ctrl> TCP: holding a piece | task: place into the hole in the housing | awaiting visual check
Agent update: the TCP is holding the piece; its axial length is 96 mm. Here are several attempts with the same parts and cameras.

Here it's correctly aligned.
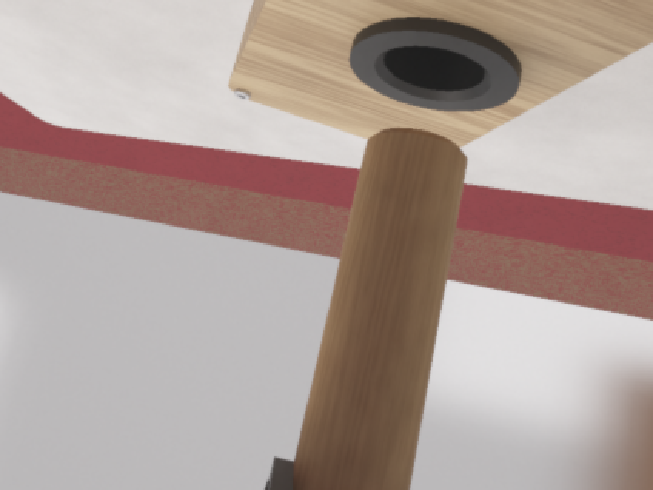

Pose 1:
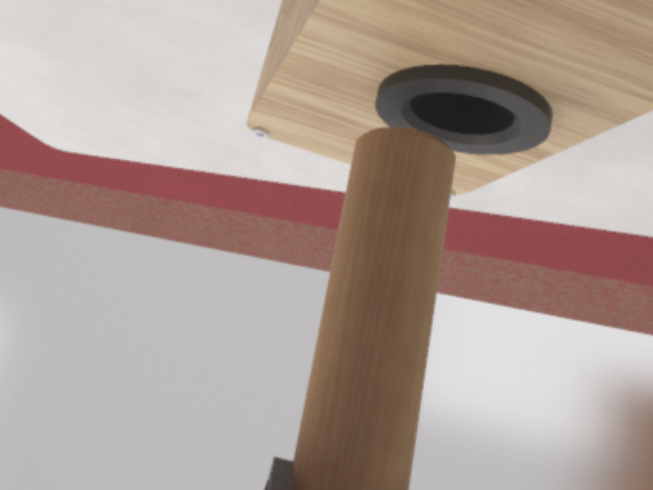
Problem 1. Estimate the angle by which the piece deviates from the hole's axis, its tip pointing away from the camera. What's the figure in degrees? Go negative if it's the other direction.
0

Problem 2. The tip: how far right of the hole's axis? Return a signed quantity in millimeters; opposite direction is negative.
-11.7

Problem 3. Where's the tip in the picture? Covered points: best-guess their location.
(406, 144)

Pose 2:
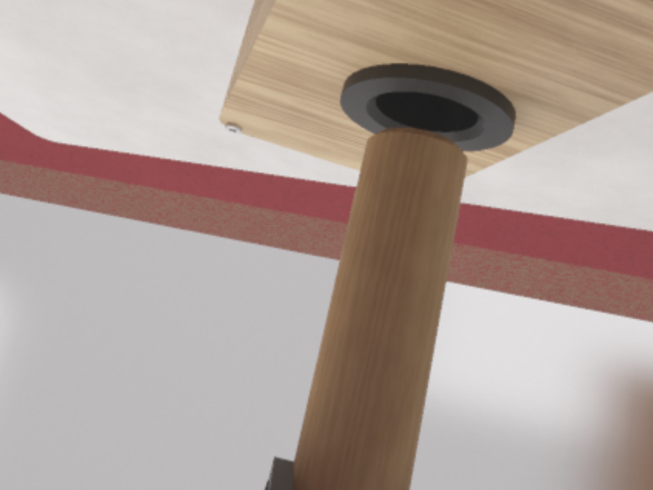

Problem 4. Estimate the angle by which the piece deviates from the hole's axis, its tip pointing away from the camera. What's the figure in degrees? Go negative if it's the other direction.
0

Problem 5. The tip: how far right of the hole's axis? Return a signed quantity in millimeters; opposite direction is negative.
-0.3

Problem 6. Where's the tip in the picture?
(417, 145)

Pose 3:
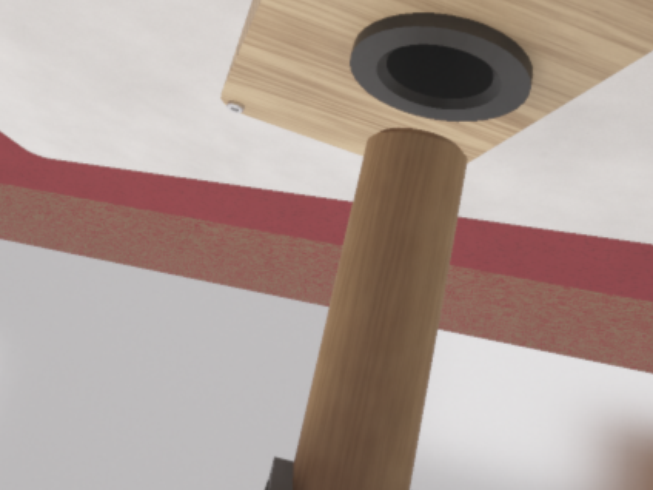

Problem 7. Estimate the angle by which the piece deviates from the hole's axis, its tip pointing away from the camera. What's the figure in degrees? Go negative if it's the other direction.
-4

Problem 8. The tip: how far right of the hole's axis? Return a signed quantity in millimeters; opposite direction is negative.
-1.5

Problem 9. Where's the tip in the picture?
(417, 145)

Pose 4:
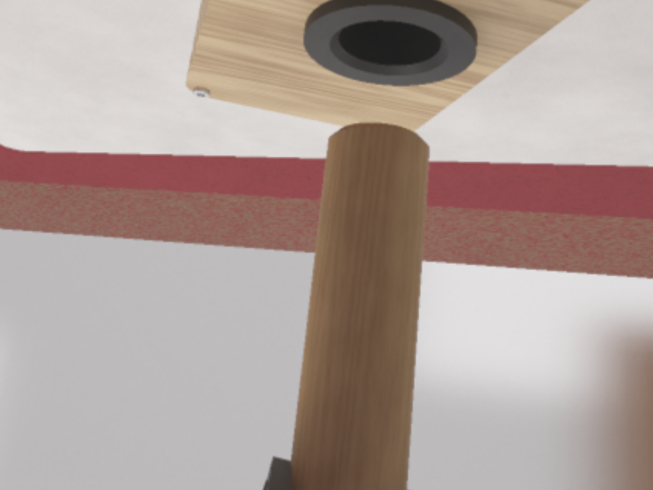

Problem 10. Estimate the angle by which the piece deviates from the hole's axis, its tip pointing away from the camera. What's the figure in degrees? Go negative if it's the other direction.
0

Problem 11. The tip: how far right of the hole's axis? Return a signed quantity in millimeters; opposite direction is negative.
-0.3

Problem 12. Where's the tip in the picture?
(379, 138)

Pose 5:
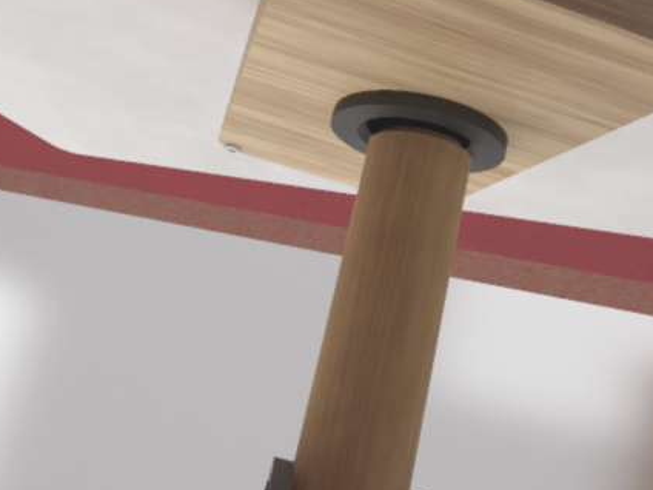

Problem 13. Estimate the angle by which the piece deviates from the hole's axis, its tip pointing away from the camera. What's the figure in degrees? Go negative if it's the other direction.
-1

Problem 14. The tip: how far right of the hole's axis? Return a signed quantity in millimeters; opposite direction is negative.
+1.4

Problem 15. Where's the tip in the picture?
(421, 143)

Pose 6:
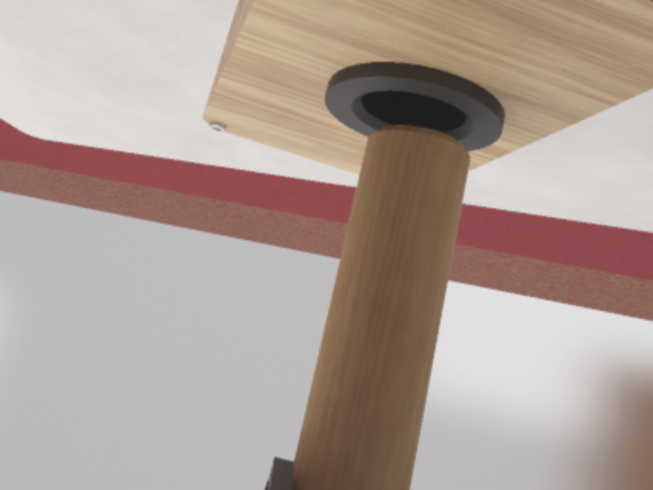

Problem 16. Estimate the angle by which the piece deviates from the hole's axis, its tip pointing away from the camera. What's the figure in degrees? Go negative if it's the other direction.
-2

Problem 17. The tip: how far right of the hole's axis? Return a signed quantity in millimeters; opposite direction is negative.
+3.1

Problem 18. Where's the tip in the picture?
(420, 141)

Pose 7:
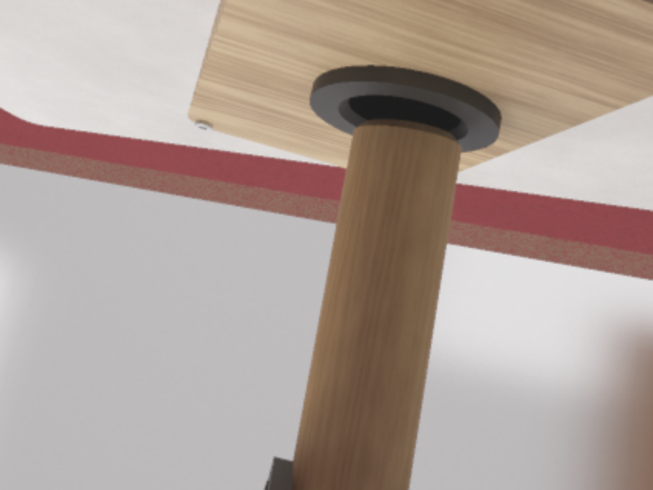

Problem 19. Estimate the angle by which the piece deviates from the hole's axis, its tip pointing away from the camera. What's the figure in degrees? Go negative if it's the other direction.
-6

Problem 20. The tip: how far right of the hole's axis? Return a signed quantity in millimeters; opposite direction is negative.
+1.9

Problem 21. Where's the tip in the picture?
(408, 132)
